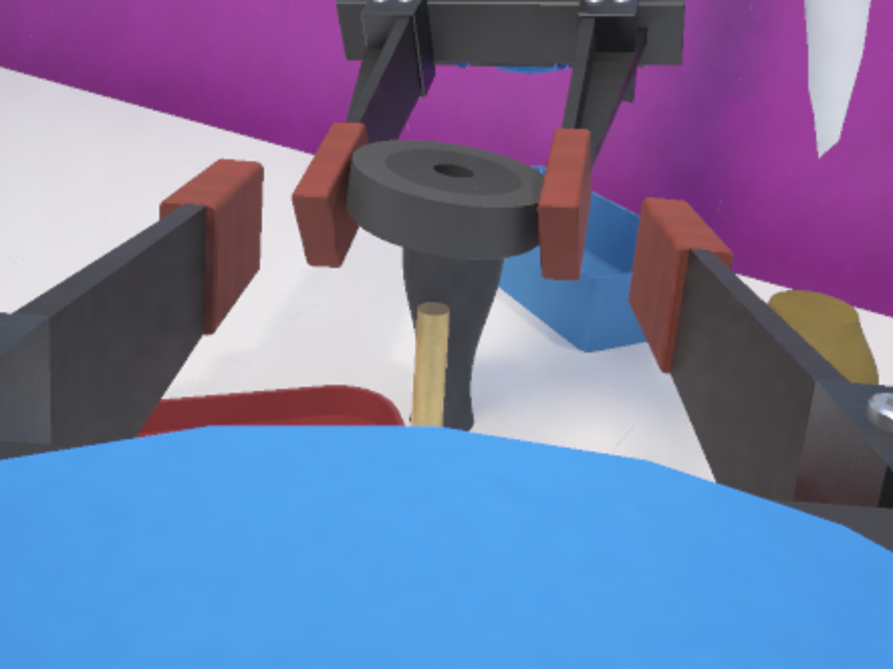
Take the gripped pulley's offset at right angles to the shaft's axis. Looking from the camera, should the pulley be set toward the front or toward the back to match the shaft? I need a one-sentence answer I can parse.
It should be set toward the back.
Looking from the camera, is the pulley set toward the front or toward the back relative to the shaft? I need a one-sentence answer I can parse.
It is set toward the front.
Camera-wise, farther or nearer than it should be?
Nearer
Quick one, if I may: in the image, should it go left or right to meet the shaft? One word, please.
left
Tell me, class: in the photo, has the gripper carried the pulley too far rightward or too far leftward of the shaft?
It has carried it too far rightward.
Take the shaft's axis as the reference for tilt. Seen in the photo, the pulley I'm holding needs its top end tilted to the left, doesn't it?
Yes
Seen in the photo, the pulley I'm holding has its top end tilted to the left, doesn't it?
No
